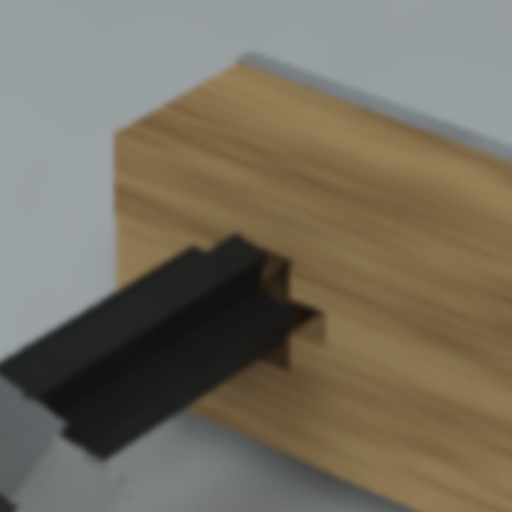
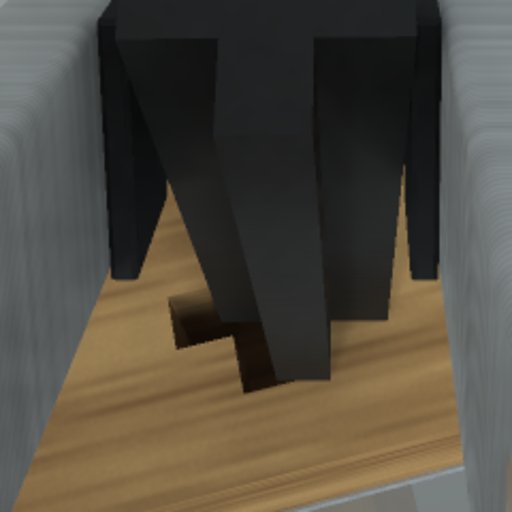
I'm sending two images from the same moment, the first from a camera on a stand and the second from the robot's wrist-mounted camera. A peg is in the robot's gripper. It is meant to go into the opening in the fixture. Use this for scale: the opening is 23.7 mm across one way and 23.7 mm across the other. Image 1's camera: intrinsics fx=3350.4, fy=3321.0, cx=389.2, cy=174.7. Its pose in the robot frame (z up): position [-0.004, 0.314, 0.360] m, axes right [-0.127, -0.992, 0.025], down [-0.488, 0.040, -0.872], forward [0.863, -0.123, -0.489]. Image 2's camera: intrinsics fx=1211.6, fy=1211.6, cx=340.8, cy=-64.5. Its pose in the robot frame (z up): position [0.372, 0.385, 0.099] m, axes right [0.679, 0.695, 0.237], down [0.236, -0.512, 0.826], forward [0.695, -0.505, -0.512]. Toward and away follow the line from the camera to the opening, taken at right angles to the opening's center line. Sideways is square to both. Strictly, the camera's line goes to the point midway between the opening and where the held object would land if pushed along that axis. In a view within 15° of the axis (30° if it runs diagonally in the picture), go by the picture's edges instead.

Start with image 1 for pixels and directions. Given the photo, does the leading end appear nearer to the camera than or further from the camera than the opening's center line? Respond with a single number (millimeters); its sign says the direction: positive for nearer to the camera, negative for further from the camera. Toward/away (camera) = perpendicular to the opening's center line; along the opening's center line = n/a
-4.7
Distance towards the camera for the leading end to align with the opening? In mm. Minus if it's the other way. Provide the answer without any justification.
4.7
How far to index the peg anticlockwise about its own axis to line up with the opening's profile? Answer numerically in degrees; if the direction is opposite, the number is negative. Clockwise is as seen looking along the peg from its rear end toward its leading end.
13
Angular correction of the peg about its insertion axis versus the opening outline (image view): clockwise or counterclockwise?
counterclockwise
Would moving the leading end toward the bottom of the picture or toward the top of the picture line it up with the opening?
Down
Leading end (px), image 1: (239, 293)
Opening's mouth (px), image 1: (273, 309)
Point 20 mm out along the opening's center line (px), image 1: (201, 356)
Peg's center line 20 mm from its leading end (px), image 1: (167, 338)
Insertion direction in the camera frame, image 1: [0.59, -0.38, 0.71]
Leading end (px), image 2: (304, 295)
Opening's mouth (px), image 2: (253, 303)
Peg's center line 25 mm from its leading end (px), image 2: (298, 242)
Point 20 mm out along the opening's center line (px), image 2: (242, 261)
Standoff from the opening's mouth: 0.3 mm
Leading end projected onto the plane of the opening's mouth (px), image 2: (304, 295)
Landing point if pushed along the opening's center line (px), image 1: (240, 292)
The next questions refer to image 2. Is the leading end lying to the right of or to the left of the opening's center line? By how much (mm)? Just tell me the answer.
Right, 7.3 mm
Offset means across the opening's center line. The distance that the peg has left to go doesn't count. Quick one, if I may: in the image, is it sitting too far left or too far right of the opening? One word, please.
right
